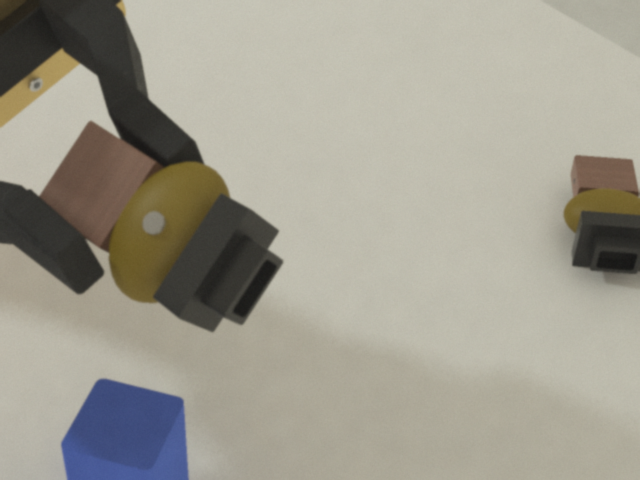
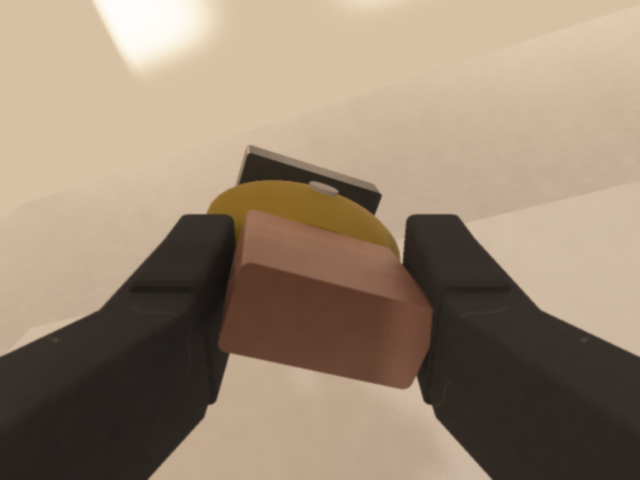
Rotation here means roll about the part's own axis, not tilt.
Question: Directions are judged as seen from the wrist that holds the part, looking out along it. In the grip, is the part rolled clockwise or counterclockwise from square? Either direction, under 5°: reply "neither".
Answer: clockwise

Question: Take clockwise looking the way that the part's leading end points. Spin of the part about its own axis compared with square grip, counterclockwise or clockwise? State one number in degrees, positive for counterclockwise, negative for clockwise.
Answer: -19
